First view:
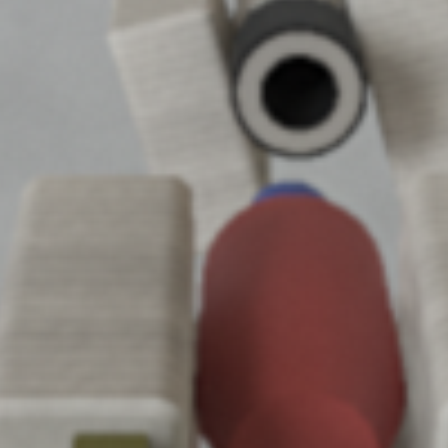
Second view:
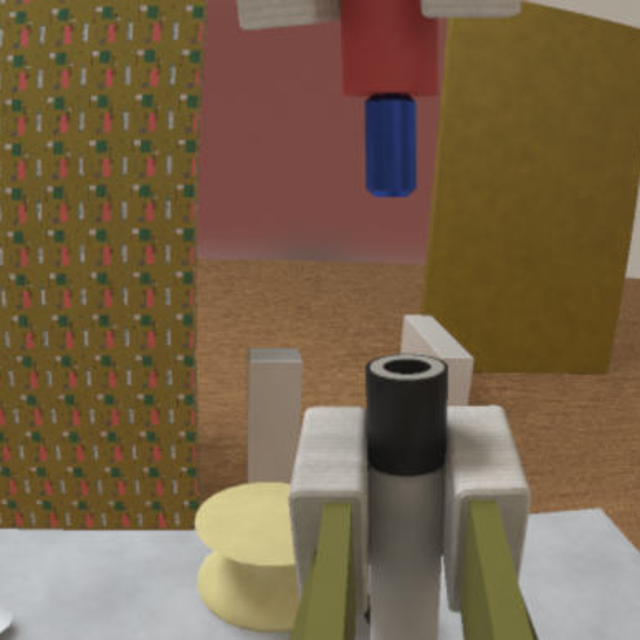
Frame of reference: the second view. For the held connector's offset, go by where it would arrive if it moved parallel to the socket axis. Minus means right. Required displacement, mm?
-2 mm

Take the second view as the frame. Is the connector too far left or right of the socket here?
left

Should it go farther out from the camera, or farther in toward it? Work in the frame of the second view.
Farther out from the camera, 2 mm.
